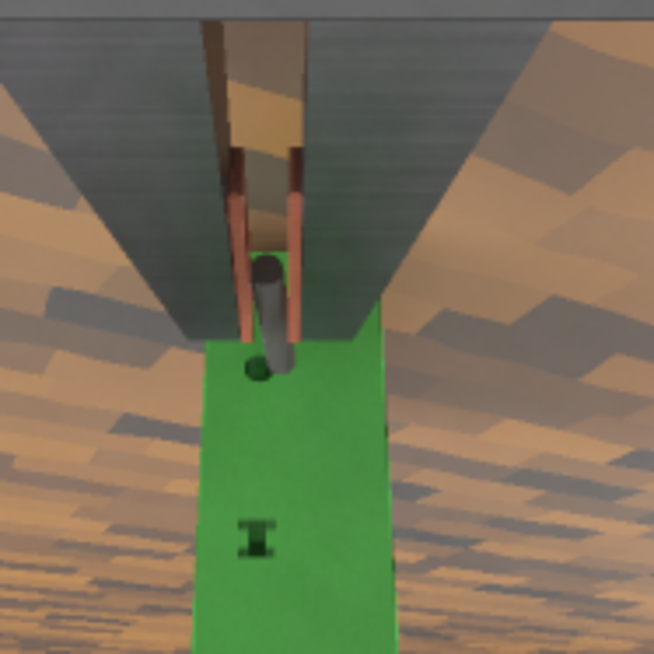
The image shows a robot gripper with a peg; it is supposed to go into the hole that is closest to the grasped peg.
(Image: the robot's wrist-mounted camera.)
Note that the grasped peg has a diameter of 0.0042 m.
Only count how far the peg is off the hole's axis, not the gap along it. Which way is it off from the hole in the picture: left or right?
Right
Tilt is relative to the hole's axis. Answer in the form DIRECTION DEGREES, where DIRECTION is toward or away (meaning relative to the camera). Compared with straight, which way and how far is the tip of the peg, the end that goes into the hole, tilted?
away 3
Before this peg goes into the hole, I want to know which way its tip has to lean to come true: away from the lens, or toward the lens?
Toward the lens
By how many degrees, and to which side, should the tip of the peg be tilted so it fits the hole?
3° to the left
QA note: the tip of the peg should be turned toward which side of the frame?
Left
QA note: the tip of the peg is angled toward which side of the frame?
Right
